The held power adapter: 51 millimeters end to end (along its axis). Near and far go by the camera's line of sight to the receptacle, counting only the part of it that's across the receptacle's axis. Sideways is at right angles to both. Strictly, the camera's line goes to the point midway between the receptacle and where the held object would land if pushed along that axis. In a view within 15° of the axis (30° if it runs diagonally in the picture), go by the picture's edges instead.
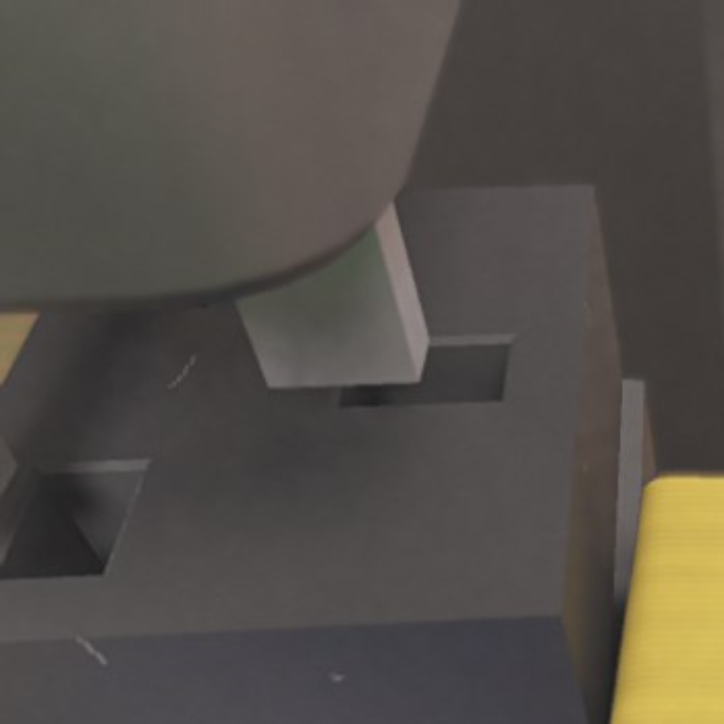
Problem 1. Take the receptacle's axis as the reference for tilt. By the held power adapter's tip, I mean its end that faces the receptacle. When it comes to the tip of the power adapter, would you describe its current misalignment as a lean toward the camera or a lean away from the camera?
Toward

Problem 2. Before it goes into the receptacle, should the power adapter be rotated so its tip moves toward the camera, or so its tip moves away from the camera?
It should be rotated so its tip moves away from the camera.

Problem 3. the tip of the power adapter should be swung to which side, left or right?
right

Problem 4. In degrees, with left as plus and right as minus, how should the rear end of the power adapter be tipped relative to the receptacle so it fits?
+2°

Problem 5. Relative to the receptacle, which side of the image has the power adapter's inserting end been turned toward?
Left

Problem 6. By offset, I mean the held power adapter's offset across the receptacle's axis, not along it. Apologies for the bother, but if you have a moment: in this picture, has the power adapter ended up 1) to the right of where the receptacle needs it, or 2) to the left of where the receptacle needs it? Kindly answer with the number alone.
2

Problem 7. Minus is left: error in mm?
-4 mm

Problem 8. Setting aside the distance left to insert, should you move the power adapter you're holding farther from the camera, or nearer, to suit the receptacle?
Farther
